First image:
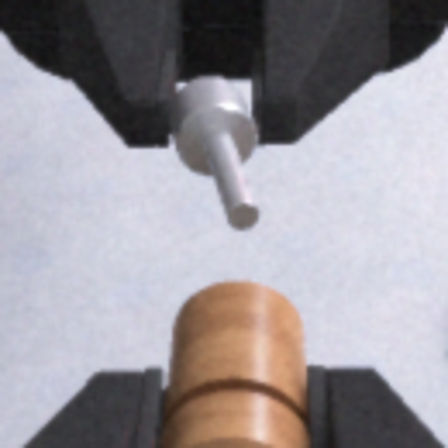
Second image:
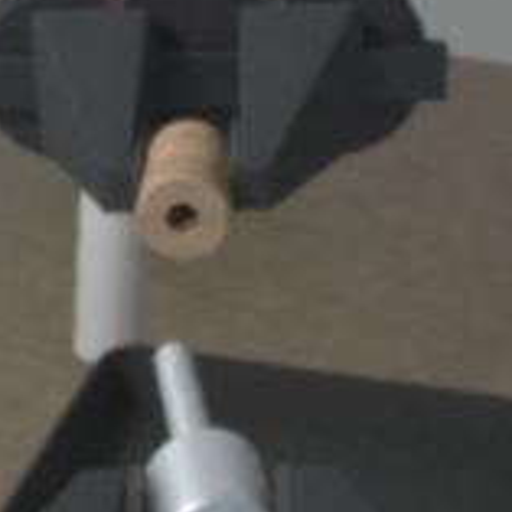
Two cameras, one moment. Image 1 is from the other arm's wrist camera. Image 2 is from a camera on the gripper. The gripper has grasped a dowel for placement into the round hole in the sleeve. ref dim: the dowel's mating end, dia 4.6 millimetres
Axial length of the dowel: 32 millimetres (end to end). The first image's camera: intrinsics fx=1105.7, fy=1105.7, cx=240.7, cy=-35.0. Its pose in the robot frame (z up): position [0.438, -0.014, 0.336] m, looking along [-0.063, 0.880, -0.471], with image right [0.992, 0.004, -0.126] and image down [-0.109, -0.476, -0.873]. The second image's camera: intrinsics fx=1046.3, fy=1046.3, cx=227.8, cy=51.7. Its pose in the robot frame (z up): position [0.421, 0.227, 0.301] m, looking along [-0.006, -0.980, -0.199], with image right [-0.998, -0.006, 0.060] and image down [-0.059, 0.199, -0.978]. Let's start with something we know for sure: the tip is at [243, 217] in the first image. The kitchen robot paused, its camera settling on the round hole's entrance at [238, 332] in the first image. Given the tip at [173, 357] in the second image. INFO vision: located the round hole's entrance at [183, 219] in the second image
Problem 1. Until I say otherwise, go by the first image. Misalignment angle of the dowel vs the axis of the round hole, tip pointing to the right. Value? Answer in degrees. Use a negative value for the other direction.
12
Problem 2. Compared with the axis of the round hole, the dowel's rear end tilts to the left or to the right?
Left
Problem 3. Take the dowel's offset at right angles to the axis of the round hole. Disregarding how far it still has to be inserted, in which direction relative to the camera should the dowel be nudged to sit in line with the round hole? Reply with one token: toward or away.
toward
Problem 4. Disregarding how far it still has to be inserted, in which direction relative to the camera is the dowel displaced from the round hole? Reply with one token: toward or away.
away
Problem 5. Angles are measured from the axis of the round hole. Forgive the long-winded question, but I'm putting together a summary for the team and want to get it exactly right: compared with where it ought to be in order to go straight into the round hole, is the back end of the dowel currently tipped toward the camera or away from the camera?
Away
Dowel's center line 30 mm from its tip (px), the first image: [208, 117]
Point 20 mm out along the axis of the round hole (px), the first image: [241, 225]
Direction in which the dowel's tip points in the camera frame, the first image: [0.19, 0.33, -0.93]
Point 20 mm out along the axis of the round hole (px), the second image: [175, 287]
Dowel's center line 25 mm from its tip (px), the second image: [207, 497]
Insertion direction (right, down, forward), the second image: [0.01, -0.31, 0.95]
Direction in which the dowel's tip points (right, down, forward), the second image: [-0.20, -0.33, 0.92]
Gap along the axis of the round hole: 29.0 mm
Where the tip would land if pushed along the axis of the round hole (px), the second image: [184, 248]
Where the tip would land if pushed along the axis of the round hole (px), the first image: [239, 367]
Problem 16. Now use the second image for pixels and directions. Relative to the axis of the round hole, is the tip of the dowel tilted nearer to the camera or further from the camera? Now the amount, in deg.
0°
